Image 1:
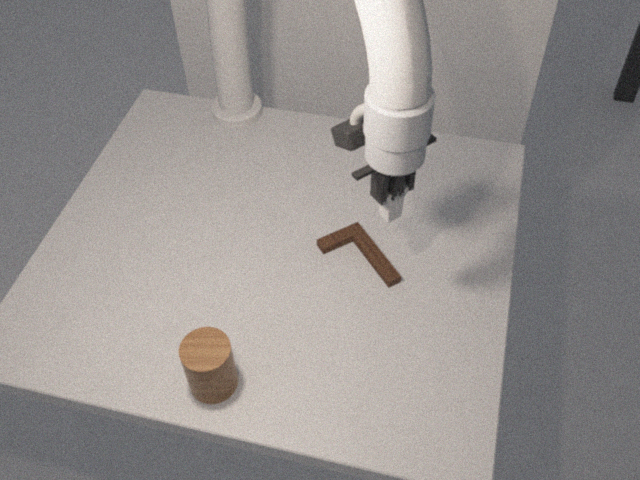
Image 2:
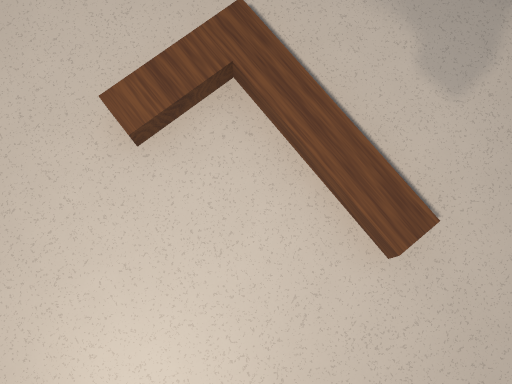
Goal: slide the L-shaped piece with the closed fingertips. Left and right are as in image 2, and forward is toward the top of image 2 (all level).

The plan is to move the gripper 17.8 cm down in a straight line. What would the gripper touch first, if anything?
Nothing
